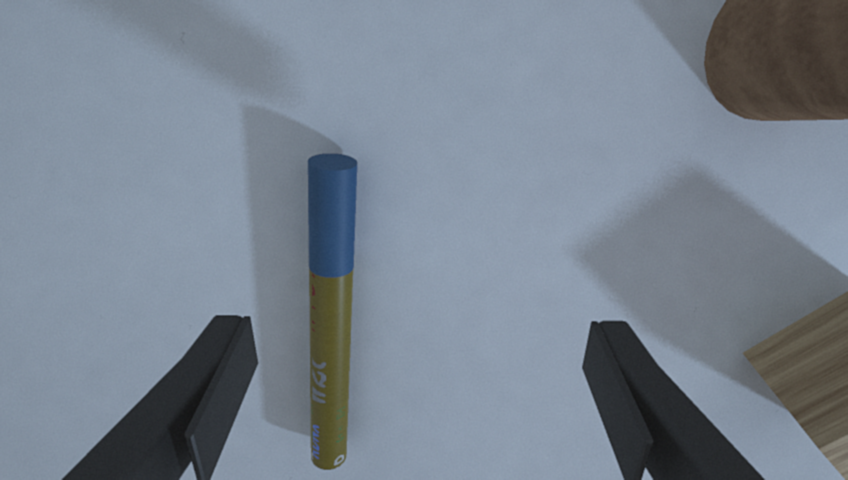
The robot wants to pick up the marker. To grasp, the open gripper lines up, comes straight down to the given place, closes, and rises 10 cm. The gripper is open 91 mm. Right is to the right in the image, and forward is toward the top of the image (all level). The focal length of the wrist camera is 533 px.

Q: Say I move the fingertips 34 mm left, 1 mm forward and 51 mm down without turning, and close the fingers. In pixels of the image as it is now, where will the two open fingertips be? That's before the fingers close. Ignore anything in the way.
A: [199, 248] and [453, 251]

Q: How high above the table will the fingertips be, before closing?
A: 8 mm

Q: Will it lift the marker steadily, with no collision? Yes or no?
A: Yes

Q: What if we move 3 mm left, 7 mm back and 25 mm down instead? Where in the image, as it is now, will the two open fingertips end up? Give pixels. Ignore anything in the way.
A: [272, 308] and [553, 312]
